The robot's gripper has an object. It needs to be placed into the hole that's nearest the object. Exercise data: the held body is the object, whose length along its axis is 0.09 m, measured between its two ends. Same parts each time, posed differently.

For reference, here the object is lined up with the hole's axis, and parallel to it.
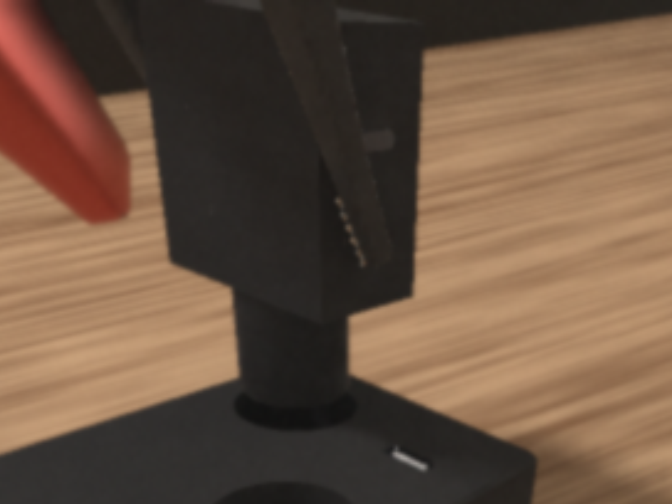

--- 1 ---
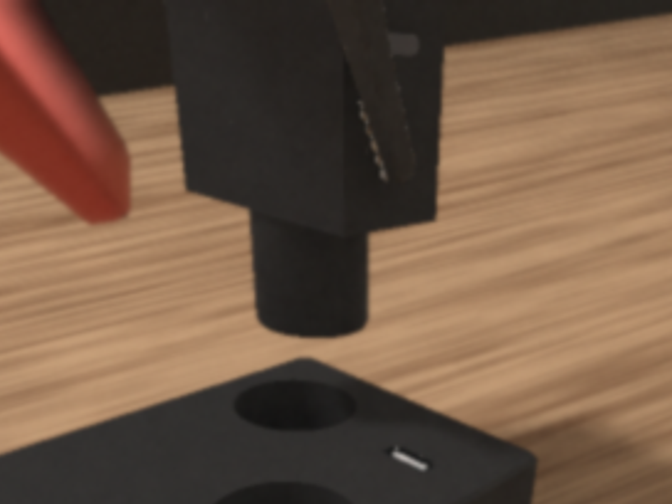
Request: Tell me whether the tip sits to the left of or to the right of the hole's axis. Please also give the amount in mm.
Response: right, 6 mm

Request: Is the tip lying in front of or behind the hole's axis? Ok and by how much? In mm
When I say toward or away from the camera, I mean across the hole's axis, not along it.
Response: behind, 3 mm
